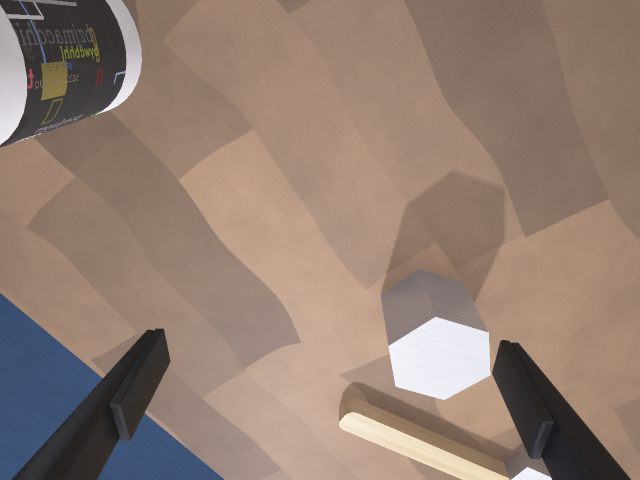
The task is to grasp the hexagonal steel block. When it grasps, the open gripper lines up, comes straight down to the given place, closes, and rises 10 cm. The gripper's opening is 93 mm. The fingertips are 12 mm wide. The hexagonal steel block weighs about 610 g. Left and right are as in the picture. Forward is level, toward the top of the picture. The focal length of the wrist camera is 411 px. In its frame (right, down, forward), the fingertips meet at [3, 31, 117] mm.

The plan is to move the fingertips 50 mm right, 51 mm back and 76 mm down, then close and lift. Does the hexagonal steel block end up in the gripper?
Yes

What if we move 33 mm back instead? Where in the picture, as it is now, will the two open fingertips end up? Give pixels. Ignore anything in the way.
[185, 424] and [475, 436]

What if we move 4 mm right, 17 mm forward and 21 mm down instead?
[196, 258] and [496, 266]

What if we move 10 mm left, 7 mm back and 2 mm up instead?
[134, 365] and [455, 377]

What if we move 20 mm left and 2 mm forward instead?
[99, 336] and [425, 347]

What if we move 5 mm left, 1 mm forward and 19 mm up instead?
[117, 390] and [500, 405]

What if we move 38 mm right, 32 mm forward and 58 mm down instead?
[310, 176] and [562, 182]
